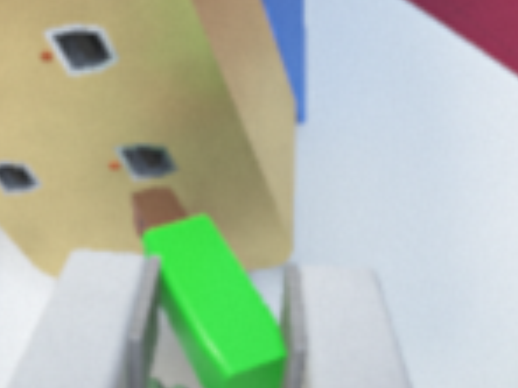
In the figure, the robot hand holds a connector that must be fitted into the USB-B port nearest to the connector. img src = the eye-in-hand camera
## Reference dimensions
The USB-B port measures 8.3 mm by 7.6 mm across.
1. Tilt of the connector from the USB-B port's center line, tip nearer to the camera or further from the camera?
Further

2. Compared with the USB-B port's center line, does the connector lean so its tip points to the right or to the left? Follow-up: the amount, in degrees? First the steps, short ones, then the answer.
Tip at (151, 205)
30 mm back along its center line: (220, 323)
If it were straight, that would be at (126, 363)
The difference has a component of 84.4 px to the right
At about 6.68 px/mm, that's 84.4 / 6.68 = 12.6 mm
Its rear end leans asin(12.6 / 30) = 25° that way, so its tip points to the left
Final answer: Left, 25°

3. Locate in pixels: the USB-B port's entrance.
(147, 161)

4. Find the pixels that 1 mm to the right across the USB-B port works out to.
5.5

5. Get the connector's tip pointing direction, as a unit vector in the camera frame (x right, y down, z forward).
[-0.34, -0.49, 0.80]

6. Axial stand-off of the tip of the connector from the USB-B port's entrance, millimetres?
10.1 mm

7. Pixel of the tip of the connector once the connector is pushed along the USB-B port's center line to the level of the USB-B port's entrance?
(159, 159)
